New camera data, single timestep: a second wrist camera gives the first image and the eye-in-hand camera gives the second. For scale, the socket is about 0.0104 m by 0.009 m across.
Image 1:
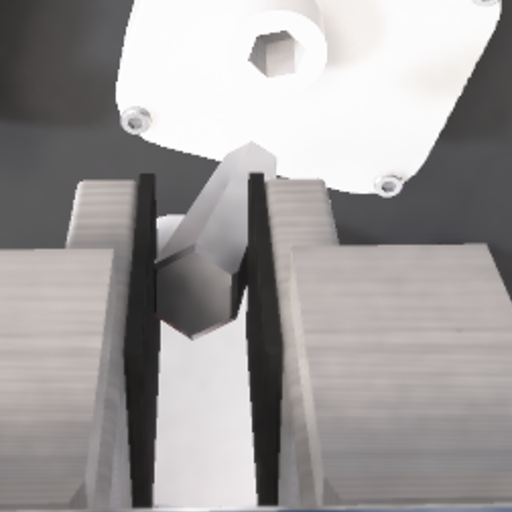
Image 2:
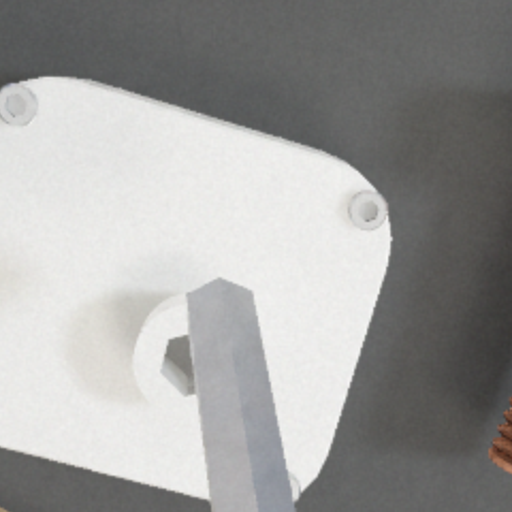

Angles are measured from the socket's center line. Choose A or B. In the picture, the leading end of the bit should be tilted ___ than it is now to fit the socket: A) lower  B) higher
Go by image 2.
A
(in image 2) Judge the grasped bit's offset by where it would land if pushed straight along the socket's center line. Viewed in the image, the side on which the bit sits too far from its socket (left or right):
Right
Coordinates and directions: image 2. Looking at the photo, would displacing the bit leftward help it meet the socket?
Yes
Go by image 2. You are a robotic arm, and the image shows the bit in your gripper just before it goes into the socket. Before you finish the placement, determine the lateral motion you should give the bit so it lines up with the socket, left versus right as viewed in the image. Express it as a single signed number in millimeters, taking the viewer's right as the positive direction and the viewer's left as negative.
-4.4 mm
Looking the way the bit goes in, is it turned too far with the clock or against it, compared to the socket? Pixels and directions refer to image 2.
Against it
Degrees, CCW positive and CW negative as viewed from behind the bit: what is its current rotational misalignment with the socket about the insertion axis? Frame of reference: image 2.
17°
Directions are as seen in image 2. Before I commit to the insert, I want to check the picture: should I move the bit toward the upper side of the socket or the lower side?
Move it toward the lower side in the picture.
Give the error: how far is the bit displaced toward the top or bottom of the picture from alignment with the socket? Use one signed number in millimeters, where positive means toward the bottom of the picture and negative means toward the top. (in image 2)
-11.9 mm
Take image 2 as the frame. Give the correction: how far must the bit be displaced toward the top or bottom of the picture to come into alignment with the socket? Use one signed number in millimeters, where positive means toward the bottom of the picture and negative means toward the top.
+11.9 mm
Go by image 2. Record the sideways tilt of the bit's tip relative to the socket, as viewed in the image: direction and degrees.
Left, 6°
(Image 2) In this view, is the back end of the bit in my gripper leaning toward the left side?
No
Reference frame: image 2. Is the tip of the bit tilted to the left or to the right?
The tip is tilted to the left.
